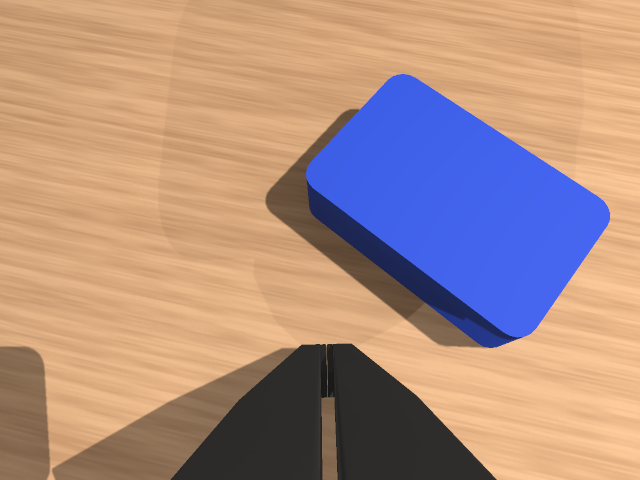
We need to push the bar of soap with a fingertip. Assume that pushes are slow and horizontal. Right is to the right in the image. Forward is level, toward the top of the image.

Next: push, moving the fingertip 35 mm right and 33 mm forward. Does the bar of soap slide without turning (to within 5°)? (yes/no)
no

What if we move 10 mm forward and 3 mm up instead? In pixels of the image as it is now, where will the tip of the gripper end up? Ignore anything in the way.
(326, 323)

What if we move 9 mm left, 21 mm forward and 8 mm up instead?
(299, 287)
